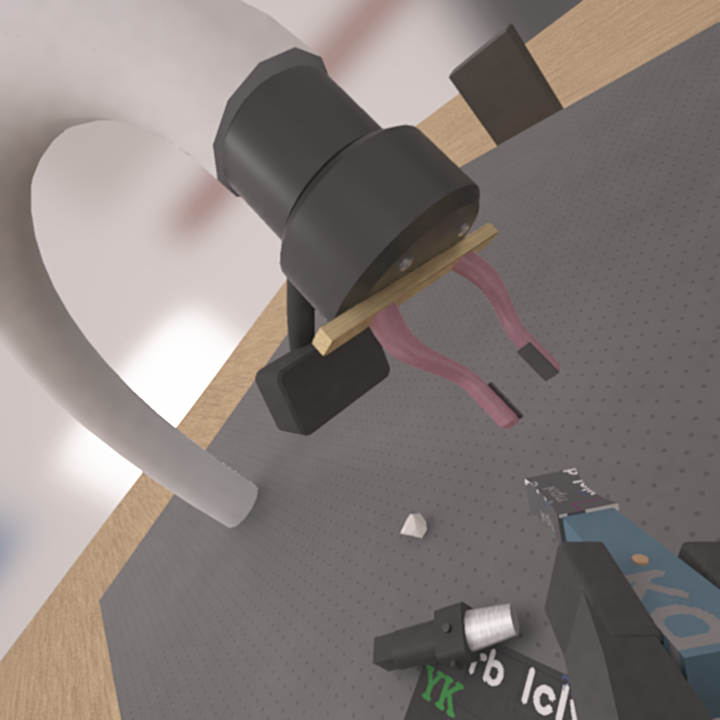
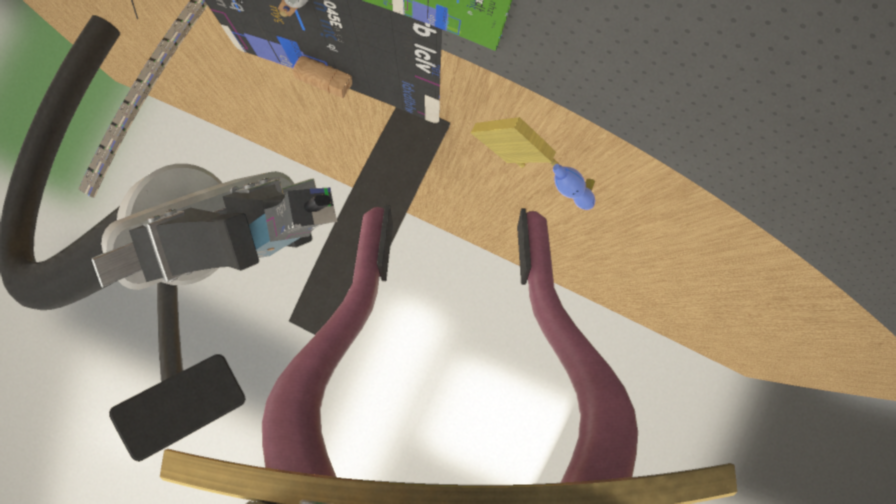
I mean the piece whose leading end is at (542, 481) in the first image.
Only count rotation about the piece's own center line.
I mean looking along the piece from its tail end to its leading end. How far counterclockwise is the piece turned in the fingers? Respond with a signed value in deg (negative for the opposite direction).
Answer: +12

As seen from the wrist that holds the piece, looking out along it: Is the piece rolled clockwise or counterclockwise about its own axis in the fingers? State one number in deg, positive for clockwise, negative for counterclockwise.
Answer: -12
